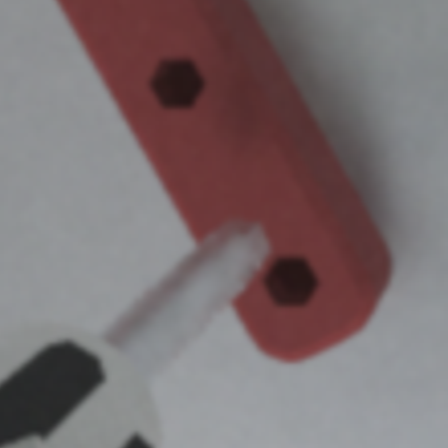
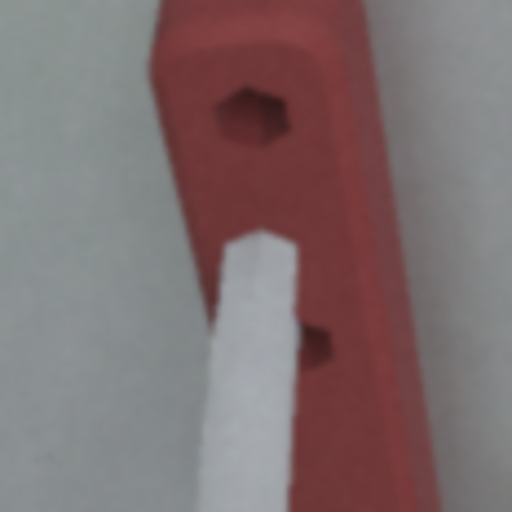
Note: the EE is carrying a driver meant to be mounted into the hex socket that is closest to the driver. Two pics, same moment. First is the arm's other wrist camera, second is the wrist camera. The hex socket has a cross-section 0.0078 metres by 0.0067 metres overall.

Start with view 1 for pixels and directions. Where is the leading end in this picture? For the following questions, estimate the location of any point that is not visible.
(242, 245)
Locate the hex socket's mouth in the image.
(290, 281)
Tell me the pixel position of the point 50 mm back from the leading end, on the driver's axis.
(148, 336)
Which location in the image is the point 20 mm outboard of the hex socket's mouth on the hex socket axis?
(264, 314)
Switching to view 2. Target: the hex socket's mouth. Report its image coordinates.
(252, 118)
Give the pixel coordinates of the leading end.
(262, 257)
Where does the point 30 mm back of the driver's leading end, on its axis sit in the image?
(242, 493)
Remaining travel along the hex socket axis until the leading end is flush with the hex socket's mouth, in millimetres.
11.0 mm
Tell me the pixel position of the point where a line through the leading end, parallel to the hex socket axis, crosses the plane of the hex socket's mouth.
(270, 183)
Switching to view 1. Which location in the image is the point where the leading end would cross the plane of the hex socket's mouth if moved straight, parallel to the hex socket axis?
(257, 230)
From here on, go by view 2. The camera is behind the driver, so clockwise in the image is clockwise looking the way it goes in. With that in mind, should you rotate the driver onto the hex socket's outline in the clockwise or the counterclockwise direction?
Rotate it in the counterclockwise direction.
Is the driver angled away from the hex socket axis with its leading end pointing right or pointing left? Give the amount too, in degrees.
Left, 1 degree
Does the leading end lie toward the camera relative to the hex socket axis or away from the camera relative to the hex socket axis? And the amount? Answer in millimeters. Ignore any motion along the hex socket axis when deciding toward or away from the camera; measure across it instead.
Away, 7.7 mm
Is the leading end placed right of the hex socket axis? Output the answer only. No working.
Yes
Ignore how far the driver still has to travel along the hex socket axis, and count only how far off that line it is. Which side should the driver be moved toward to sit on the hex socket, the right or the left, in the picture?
left
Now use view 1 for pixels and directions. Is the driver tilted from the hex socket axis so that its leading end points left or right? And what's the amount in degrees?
Right, 1 degree
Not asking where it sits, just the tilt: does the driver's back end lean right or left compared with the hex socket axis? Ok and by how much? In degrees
Left, 1 degree
